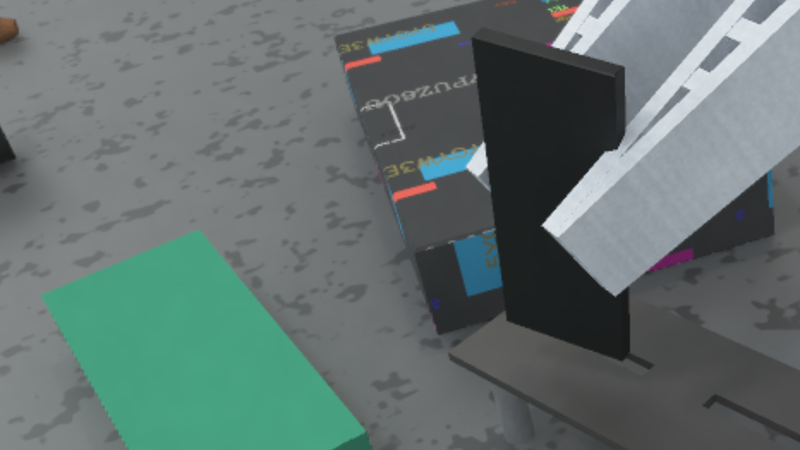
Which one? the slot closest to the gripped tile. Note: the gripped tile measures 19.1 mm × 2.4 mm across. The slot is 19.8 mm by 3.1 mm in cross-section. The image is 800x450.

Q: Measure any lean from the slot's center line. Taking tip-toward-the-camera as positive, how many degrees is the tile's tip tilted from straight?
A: -7 degrees
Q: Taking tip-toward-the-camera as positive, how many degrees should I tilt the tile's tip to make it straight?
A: 7 degrees
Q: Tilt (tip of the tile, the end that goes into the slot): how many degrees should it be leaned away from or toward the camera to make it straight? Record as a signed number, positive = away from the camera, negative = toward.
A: -7°
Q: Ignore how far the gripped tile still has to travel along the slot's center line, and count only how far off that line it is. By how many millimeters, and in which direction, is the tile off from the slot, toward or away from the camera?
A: 4.1 mm toward the camera
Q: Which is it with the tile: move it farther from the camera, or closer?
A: Move it farther from the camera, 4.1 mm.
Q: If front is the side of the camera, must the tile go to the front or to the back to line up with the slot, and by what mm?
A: To the back, 4.1 mm.
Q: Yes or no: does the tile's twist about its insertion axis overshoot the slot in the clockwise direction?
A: No
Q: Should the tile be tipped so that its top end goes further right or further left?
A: left
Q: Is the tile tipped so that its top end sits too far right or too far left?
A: right
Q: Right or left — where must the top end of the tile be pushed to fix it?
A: It must be pushed to the left.
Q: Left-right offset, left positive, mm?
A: 4.3 mm
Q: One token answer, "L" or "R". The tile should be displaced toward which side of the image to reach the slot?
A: R
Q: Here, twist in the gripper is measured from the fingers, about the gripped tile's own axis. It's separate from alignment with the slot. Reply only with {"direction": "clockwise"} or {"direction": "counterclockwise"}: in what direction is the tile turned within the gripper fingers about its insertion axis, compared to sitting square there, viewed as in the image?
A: {"direction": "counterclockwise"}
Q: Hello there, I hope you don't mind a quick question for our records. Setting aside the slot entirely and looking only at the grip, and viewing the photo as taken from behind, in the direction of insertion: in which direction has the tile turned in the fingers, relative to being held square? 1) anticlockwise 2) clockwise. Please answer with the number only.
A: 1
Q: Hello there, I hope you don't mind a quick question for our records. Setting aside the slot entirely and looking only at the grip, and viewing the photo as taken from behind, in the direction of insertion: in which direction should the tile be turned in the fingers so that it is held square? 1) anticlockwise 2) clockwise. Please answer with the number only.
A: 2
